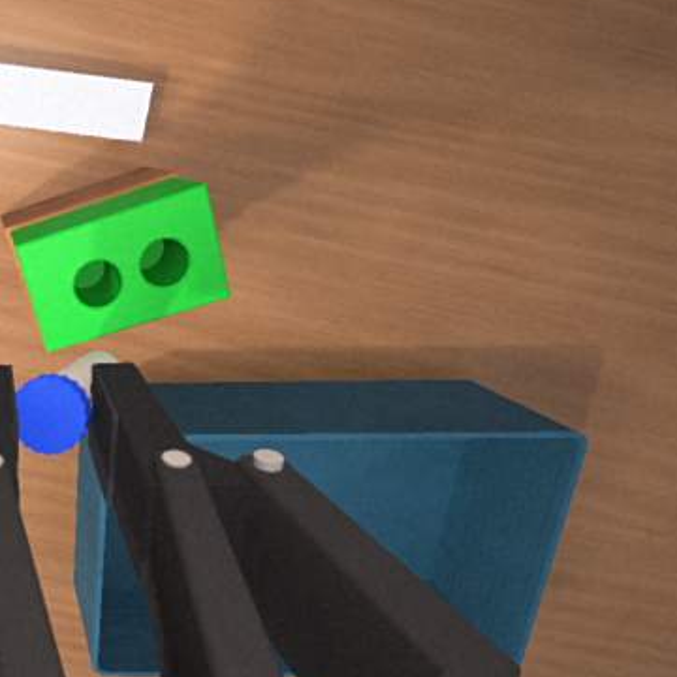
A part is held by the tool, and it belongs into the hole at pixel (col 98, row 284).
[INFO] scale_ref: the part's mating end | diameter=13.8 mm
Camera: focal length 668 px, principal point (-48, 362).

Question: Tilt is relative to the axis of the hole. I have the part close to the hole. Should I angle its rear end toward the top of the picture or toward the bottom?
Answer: Bottom
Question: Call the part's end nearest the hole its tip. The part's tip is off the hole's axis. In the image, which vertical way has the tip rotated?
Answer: Down
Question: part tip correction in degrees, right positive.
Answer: -19
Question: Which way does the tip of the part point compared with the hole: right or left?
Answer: Right
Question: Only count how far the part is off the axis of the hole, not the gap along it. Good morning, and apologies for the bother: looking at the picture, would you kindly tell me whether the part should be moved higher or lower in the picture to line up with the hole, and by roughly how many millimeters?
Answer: Higher, by 25.4 mm
